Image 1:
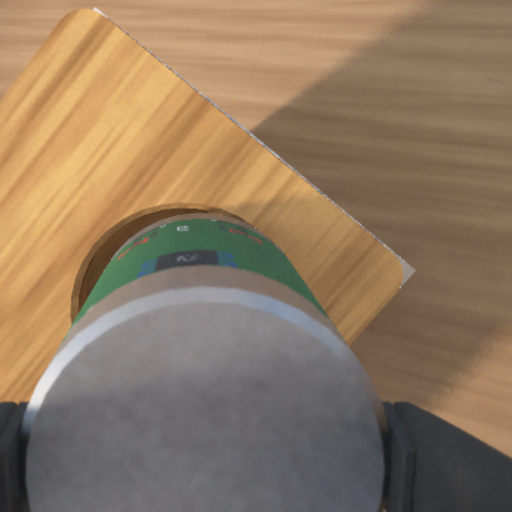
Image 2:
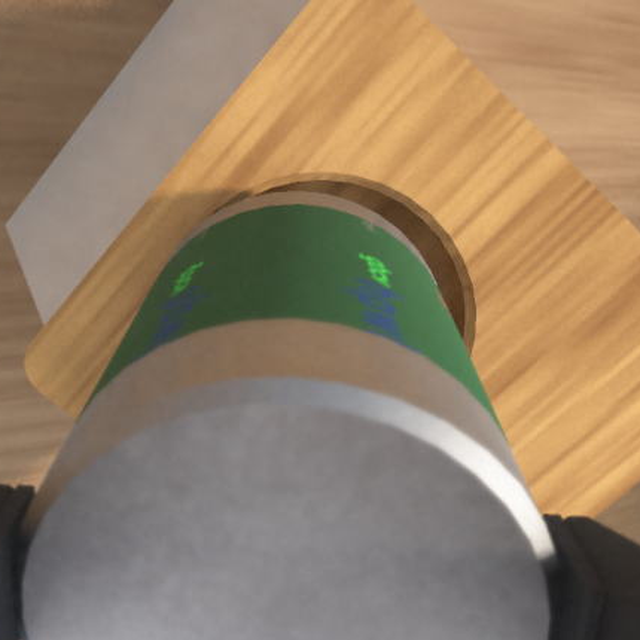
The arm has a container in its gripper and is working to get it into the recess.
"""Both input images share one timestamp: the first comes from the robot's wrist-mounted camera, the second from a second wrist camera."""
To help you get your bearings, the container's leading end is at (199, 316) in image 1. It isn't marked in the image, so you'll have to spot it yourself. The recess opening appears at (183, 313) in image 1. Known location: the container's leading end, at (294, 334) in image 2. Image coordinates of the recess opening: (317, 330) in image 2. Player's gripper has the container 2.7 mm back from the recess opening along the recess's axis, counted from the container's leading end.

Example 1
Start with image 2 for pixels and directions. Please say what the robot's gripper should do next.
Swing the container's back end 3° toward the camera, pivoting on its leading end. Shift the container 5.1 mm right. Then push it straight in.
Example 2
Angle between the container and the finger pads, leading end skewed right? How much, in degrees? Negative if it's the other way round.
+1
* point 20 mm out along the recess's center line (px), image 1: (181, 338)
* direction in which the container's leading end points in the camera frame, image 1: [-0.02, -0.14, 0.99]
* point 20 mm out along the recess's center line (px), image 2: (319, 364)
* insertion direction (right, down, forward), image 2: [0.05, -0.37, 0.93]
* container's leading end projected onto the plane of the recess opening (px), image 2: (294, 330)
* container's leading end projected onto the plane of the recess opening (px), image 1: (199, 313)
